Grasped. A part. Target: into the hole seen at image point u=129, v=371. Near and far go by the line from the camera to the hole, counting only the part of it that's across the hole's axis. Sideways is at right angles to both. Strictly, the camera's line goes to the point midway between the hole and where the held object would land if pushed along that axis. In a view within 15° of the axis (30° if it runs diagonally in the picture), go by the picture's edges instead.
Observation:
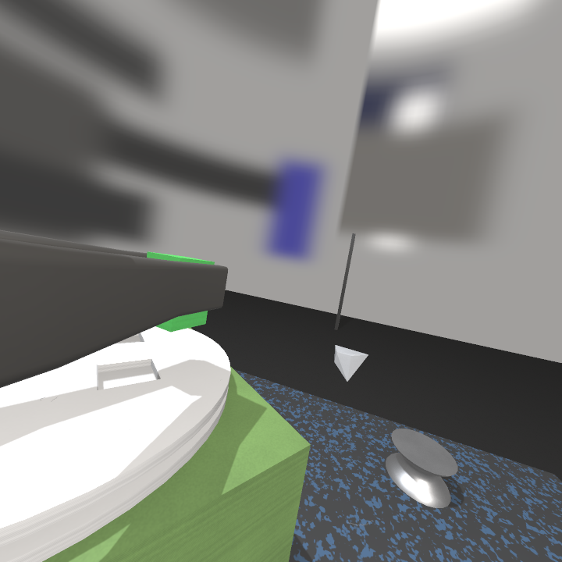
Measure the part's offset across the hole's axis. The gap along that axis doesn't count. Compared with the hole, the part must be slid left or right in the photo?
Left
